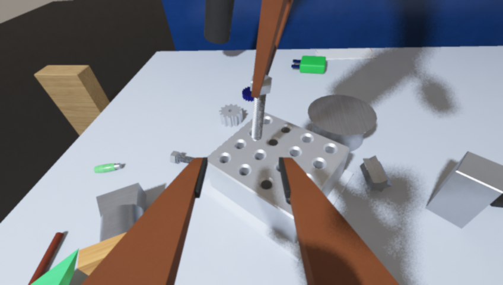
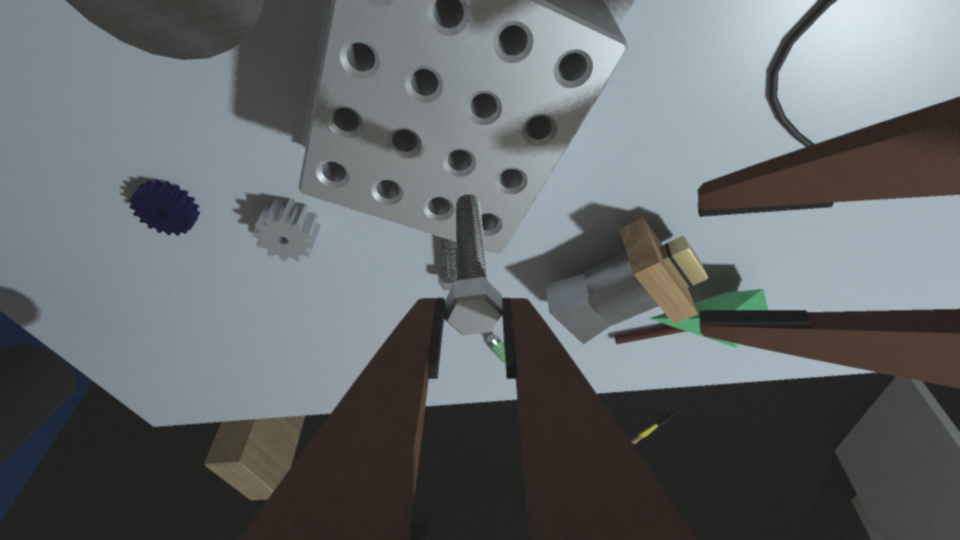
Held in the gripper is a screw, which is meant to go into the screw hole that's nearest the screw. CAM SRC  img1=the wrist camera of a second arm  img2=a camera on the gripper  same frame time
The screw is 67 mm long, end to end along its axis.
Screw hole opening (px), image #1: (259, 154)
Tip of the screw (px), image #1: (256, 137)
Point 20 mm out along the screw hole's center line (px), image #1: (258, 141)
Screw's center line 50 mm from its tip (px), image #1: (260, 96)
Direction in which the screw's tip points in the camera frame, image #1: [-0.03, 0.65, 0.76]
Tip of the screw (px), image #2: (467, 203)
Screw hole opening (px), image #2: (459, 162)
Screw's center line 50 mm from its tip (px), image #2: (472, 282)
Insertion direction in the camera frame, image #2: [0.00, -0.71, 0.71]
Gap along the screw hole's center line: 29.3 mm
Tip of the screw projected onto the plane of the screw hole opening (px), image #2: (469, 163)
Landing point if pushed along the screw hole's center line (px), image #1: (257, 157)

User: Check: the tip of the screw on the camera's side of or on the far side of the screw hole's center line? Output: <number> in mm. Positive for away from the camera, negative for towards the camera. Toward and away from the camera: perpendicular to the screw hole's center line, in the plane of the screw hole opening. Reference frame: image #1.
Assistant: -4.1

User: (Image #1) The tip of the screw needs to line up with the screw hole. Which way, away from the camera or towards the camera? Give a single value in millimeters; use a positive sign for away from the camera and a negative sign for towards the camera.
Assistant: 4.1

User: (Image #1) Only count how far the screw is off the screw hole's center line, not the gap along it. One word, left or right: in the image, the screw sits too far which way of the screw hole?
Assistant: left

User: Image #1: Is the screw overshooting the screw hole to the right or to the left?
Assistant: left

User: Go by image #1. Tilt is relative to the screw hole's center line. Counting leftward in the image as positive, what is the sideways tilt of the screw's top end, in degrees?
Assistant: -6°

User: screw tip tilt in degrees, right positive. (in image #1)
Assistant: -6

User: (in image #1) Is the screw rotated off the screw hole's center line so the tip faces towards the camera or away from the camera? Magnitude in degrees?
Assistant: Away, 5°

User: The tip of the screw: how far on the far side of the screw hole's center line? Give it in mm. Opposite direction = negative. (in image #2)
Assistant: 0.2

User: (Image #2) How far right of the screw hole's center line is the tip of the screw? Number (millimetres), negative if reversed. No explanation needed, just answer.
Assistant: 4.4
